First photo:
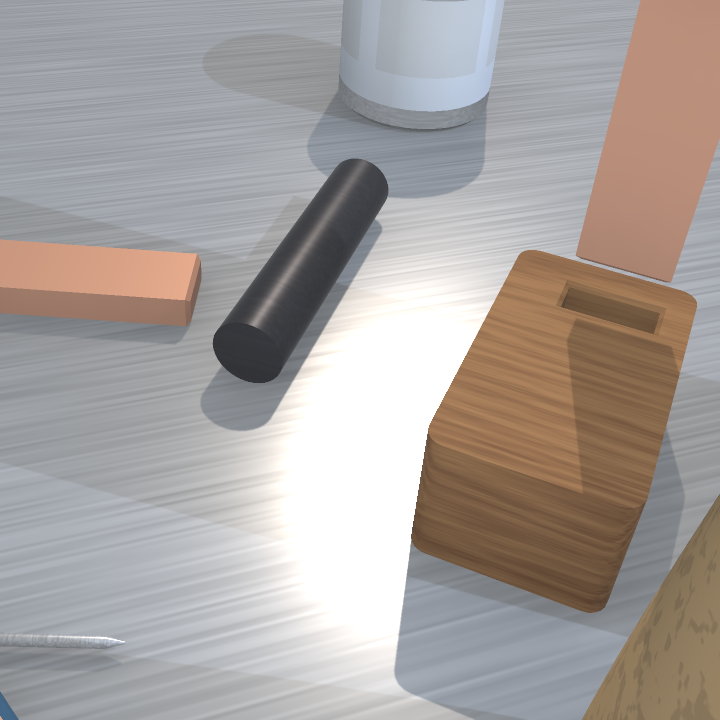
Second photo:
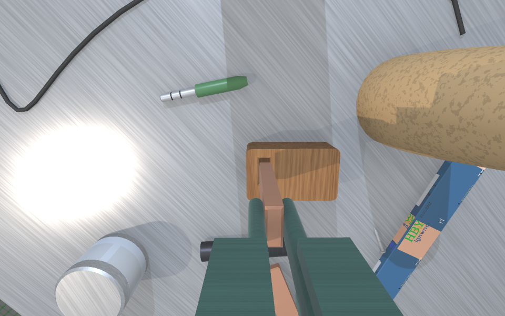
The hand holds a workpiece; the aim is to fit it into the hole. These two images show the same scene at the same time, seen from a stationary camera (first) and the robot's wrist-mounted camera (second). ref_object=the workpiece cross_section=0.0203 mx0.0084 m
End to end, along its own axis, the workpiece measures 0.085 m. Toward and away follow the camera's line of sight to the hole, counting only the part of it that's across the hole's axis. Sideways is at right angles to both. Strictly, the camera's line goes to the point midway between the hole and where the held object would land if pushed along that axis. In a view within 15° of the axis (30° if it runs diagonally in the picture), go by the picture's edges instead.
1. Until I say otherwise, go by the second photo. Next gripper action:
It's lined up and straight, so slide it straight in.
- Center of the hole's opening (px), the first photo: [611, 307]
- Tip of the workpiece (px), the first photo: [625, 262]
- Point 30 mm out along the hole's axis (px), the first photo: [646, 189]
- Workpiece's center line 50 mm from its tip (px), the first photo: [692, 35]
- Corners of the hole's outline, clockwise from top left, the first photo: [570, 283], [661, 309], [654, 331], [561, 304]
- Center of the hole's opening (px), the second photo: [264, 171]
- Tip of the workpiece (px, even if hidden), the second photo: [265, 175]
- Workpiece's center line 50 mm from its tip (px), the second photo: [269, 200]
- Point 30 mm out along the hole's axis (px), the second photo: [266, 183]
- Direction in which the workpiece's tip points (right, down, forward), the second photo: [0.00, -0.24, 0.97]
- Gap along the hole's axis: 12 mm
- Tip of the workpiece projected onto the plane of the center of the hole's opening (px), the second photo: [264, 171]
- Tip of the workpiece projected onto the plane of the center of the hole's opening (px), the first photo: [612, 307]
